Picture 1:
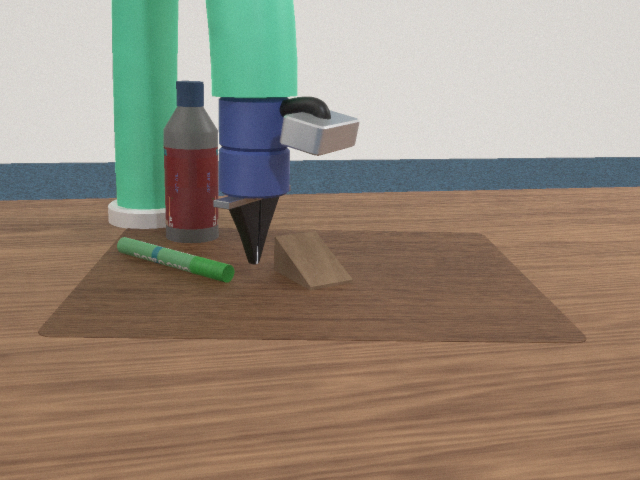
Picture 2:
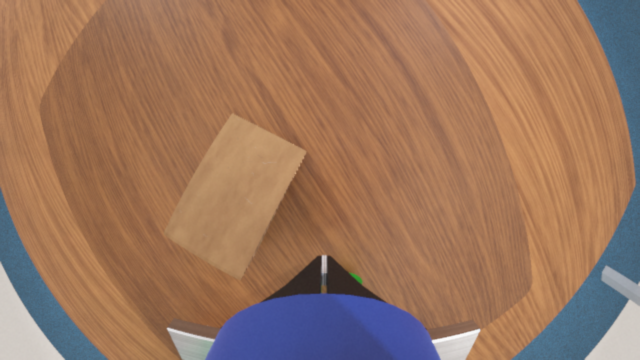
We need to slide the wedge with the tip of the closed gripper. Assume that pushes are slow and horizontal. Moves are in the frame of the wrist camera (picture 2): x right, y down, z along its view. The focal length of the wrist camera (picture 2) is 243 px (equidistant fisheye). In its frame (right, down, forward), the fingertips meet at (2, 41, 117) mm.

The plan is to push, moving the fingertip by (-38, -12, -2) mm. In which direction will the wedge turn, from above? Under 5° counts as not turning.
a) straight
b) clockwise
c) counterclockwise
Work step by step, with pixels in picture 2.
The push goes from (324, 261) to (248, 237).
In picture 2, it goes mostly left.
The center of mass is at (230, 205). Projected to the push's height, it's at (226, 208).
The push's line passes below the center of mass.
Pushing left, below the center of mass, turns it clockwise.
Answer: b

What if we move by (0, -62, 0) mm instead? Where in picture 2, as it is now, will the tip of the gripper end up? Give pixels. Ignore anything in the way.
(324, 135)

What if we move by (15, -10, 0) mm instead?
(354, 242)

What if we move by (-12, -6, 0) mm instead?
(299, 249)

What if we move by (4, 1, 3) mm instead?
(331, 261)
